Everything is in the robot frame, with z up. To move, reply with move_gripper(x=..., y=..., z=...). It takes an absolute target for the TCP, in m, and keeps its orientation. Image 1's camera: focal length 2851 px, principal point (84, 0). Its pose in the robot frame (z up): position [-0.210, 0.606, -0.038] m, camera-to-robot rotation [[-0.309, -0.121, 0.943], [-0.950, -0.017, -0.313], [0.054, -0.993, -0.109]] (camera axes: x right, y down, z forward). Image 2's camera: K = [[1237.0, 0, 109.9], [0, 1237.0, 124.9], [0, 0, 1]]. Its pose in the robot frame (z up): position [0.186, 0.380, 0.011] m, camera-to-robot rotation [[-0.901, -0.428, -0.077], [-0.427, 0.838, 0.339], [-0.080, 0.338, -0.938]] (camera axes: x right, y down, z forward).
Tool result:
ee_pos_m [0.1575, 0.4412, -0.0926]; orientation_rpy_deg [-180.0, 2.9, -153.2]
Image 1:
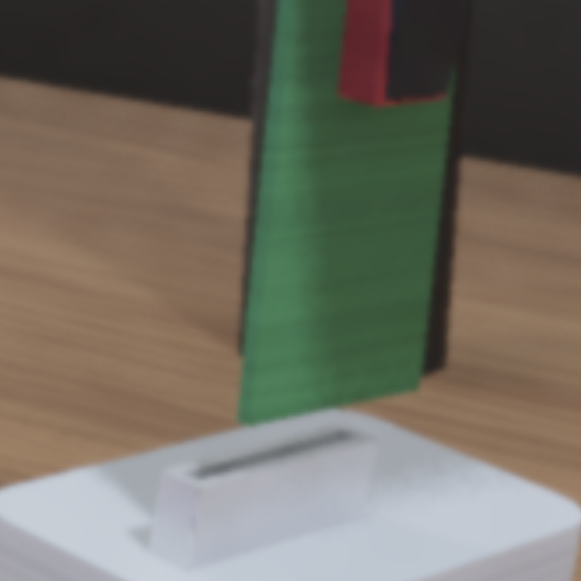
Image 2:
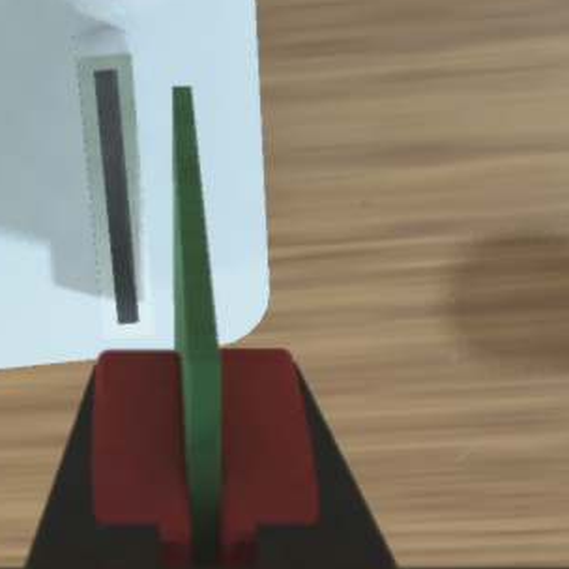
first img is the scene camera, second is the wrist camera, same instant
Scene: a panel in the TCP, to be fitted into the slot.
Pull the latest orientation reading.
[-180.0, 2.9, -153.2]
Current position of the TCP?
[0.1575, 0.4412, -0.0926]
